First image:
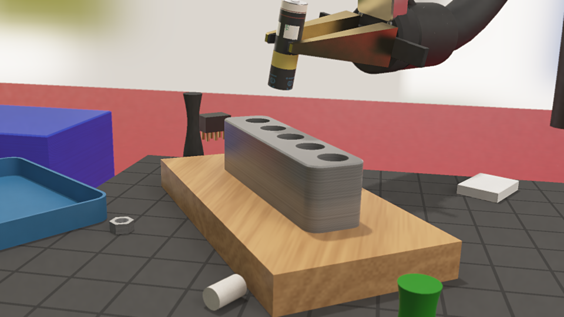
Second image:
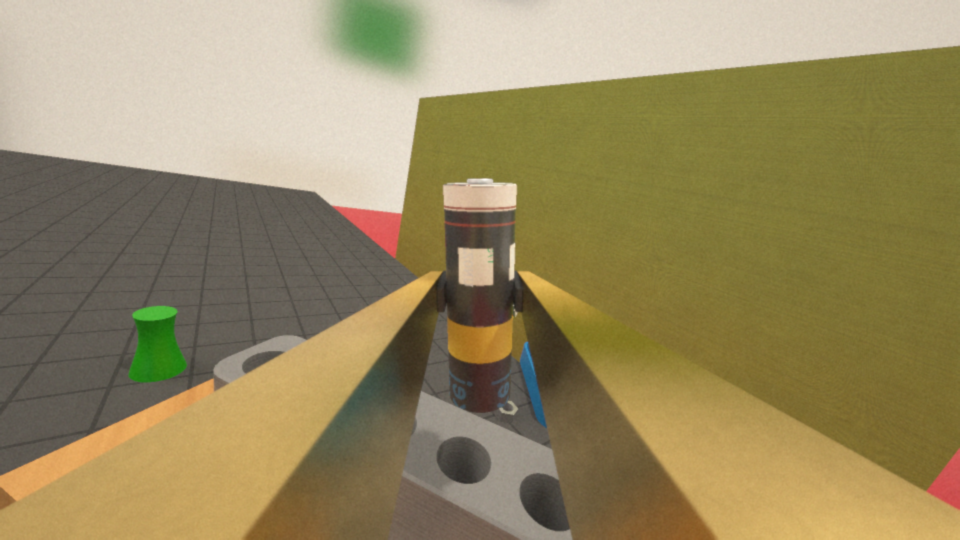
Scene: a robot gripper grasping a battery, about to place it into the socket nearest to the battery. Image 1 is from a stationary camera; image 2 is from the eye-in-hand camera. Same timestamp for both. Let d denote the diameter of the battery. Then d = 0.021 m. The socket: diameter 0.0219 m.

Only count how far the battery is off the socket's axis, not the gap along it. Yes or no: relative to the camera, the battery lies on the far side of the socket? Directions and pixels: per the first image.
Yes
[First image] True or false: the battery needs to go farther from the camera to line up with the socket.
False
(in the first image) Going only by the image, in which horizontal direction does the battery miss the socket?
Rightward
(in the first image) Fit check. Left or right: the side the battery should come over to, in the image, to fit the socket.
Left
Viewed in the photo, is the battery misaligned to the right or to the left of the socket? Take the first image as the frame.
Right
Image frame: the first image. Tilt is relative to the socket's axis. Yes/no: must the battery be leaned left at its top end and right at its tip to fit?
yes
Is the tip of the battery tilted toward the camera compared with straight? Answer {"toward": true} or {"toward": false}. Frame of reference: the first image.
{"toward": false}
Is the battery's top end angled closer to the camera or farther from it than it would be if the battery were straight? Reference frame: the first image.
It's angled closer to the camera.
